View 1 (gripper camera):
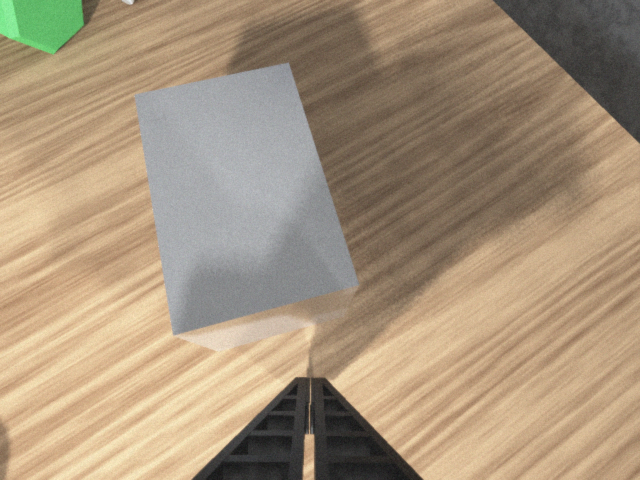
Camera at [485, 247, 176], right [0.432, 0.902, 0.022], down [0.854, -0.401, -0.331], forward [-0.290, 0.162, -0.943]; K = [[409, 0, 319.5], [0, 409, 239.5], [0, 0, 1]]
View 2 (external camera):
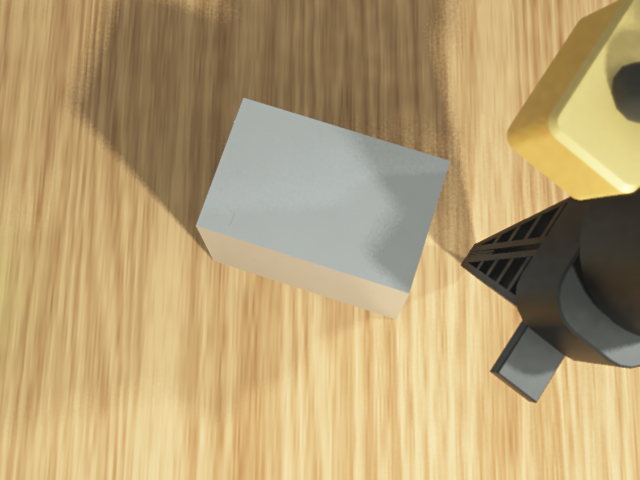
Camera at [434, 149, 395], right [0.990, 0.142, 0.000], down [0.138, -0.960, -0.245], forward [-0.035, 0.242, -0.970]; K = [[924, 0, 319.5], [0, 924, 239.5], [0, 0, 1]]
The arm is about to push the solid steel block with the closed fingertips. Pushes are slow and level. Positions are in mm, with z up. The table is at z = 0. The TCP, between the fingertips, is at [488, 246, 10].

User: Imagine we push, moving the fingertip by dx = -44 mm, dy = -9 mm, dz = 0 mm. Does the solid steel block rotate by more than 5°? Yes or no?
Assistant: Yes
